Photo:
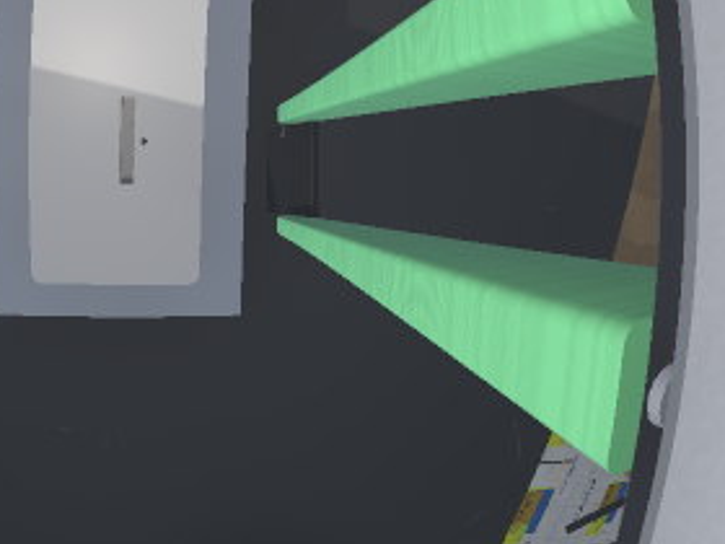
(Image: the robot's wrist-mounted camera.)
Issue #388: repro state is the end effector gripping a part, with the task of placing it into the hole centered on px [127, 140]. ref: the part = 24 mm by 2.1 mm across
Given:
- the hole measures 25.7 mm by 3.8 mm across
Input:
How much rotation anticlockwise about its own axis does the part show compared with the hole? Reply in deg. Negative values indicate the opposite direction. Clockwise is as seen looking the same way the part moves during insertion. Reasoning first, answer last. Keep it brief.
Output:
Across its leading end, its midline runs from [270, 130] to [270, 211]
Matched to the hole, that would run from [270, 130] to [270, 211]
So it's rolled about 0°
Final answer: 0
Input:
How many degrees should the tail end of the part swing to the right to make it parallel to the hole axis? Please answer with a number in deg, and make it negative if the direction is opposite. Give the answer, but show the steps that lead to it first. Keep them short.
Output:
Leading end at [270, 171]
30 mm back along its center line: [311, 169]
If it were straight, that would be at [296, 186]
The difference has a component of 15.7 px to the right
At about 3.88 px/mm, that's 15.7 / 3.88 = 4.0 mm
Its tail end leans asin(4.0 / 30) = 8° that way, so its leading end points to the left
Final answer: -8
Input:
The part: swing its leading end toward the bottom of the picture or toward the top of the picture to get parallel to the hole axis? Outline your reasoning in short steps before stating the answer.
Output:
Leading end at [270, 171]
30 mm back along its center line: [311, 169]
If it were straight, that would be at [296, 186]
The difference has a component of 16.6 px toward the top of the picture
At about 3.98 px/mm, that's 16.6 / 3.98 = 4.2 mm
Its tail end leans asin(4.2 / 30) = 8° that way, so its leading end points toward the bottom of the picture
Final answer: up
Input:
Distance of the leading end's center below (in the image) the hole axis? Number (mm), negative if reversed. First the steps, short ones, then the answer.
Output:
Leading end at [270, 171], hole at [127, 140]
Gap along the axis ≈ 8.6 mm
Pushed straight in, it lands at [264, 167]
Its miss has a component of 29.8 px toward the bottom of the picture
Scale that way ≈ 3.31 px/mm
Offset = 29.8 / 3.31 = 9.0 mm
Final answer: 9.0
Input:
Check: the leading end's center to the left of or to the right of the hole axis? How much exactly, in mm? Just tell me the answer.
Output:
right, 41.6 mm
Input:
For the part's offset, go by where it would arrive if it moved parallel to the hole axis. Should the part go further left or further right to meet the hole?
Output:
left
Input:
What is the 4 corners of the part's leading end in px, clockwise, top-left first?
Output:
[267, 130], [273, 130], [273, 211], [267, 211]
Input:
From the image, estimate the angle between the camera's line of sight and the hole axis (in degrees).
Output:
5 degrees
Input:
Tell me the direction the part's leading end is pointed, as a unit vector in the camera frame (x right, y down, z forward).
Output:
[-0.34, 0.04, 0.94]
